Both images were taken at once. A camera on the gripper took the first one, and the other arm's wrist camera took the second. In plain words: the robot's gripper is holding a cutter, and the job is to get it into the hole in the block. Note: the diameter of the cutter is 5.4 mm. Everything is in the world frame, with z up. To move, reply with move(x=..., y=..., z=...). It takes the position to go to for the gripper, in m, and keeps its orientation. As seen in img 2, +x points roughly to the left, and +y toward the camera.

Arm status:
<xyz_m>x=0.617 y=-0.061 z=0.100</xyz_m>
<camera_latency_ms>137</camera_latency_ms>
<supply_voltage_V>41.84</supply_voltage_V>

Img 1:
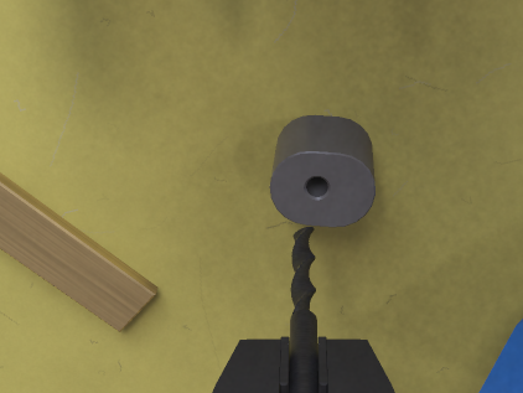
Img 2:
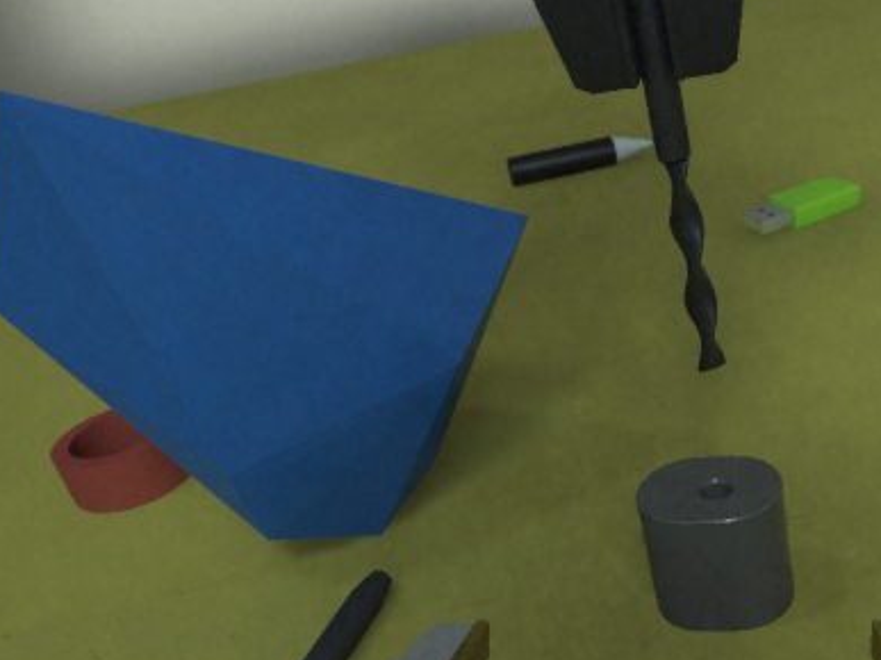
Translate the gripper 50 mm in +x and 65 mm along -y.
move(x=0.667, y=-0.126, z=0.100)
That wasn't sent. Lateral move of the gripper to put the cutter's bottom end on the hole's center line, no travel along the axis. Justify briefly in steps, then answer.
Now at x=0.617 y=-0.061 z=0.100
Move by x=0.002 y=-0.001 z=0.000
x: 0.617 + 0.002 = 0.619
y: -0.061 - 0.001 = -0.062
z: 0.100 + 0.000 = 0.100
Answer: move(x=0.619, y=-0.062, z=0.100)
